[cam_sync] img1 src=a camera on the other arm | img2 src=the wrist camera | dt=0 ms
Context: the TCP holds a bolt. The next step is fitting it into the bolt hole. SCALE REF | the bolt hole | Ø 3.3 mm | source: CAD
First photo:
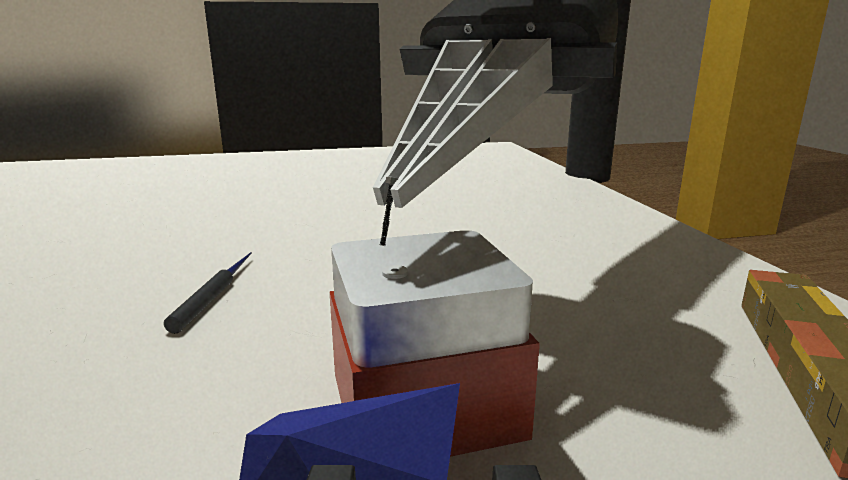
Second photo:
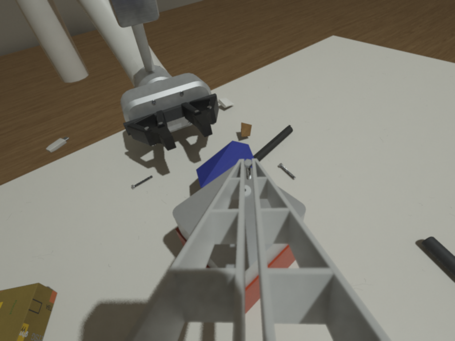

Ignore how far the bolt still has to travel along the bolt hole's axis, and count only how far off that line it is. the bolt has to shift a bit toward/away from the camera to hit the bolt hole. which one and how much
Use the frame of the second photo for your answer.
toward, 2.4 mm
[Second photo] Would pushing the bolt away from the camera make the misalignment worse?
Yes
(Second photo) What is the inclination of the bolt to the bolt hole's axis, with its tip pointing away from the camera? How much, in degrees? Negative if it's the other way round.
21
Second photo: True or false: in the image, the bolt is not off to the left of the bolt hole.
True
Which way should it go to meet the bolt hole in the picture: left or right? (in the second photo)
Left
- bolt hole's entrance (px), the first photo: [394, 270]
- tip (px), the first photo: [382, 245]
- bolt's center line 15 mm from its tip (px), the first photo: [388, 206]
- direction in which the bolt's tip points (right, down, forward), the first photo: [-0.16, 0.99, 0.01]
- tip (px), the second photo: [248, 177]
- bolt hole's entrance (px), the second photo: [243, 190]
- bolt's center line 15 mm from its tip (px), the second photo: [248, 169]
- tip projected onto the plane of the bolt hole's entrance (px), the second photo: [249, 187]
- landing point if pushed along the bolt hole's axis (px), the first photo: [383, 270]
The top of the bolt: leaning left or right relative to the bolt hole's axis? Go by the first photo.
right
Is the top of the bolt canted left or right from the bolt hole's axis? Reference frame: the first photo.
right
